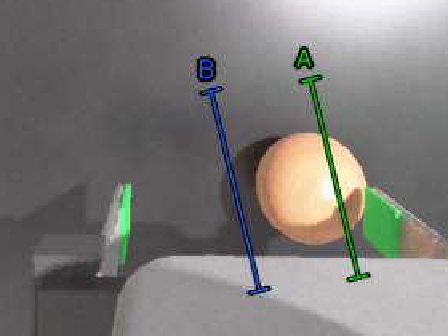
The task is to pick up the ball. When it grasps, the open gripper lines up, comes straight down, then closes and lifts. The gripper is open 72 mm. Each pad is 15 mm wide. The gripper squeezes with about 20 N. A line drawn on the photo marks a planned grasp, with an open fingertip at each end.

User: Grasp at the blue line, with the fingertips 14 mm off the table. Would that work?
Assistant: No.
